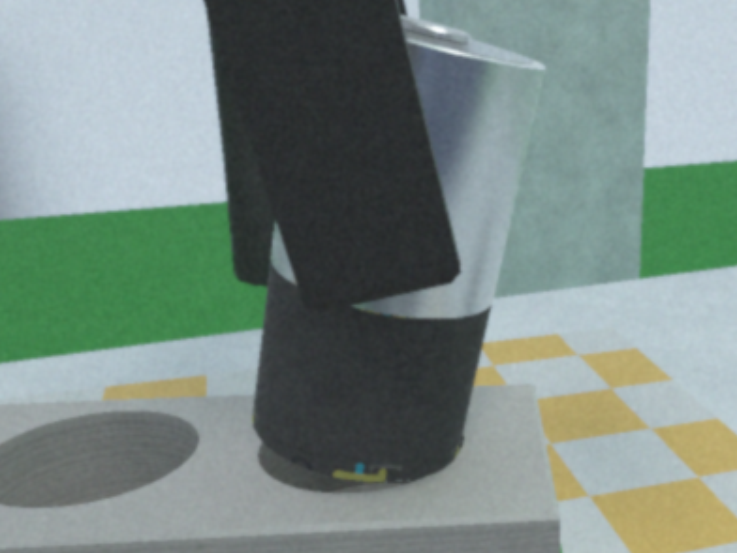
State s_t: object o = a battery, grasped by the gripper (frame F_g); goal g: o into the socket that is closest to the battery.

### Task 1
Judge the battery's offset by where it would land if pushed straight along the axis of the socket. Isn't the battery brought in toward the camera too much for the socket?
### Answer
Yes
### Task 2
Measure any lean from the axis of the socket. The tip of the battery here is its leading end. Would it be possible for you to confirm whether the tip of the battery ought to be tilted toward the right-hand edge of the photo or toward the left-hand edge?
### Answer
It ought to be tilted toward the right-hand edge.
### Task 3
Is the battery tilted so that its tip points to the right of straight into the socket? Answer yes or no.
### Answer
no
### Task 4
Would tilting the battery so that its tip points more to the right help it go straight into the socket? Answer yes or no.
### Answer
yes
